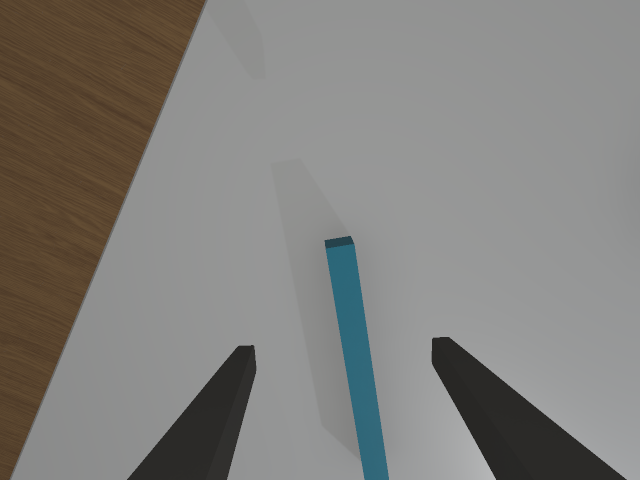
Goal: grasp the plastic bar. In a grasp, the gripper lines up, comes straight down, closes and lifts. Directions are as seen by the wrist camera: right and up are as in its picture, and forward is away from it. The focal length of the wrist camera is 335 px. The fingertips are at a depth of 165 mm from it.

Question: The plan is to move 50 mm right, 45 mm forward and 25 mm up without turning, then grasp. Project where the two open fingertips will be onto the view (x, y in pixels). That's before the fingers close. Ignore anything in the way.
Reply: (348, 291) and (486, 286)

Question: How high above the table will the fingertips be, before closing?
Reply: 10 mm

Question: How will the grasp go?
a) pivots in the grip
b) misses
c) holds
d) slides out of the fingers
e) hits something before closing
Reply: e

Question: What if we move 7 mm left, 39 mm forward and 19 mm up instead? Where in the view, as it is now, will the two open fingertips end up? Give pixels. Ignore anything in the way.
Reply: (257, 303) and (399, 297)

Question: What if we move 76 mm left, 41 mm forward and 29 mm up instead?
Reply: (144, 286) and (285, 280)

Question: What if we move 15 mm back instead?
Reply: (249, 369) and (444, 361)

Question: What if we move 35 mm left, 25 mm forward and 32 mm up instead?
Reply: (202, 284) and (355, 278)
